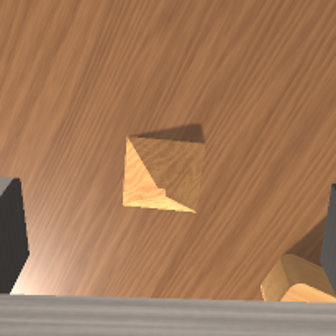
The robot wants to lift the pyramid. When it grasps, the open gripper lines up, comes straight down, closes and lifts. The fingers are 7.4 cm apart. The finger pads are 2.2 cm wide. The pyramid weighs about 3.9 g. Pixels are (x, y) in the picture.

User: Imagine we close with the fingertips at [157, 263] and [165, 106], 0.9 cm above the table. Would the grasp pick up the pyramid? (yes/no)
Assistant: no
